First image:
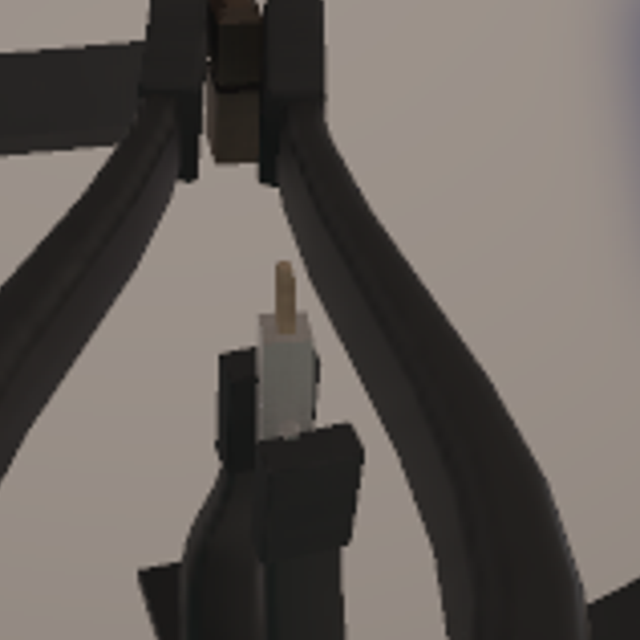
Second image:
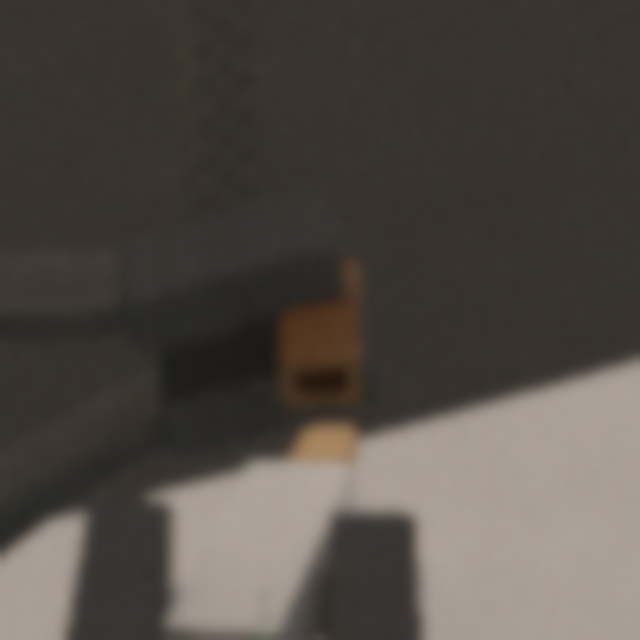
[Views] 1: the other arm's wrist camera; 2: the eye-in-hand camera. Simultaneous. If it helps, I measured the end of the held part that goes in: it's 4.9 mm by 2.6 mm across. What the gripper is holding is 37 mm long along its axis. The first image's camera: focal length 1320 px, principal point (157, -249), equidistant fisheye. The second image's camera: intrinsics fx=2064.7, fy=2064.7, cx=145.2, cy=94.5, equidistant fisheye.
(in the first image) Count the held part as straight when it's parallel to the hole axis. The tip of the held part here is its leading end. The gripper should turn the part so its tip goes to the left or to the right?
So the tip goes to the right.

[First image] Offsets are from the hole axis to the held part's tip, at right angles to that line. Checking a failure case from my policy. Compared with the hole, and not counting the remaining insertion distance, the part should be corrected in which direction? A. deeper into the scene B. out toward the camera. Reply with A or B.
B

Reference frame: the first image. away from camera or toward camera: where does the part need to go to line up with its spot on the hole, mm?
toward camera, 3.9 mm

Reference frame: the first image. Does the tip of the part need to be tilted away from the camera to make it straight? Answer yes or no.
no

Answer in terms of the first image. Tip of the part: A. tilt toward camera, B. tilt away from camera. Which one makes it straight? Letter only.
A

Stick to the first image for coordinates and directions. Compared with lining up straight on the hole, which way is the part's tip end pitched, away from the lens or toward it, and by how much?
Away from the lens, 14°

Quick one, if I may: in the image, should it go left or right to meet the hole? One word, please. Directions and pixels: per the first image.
left
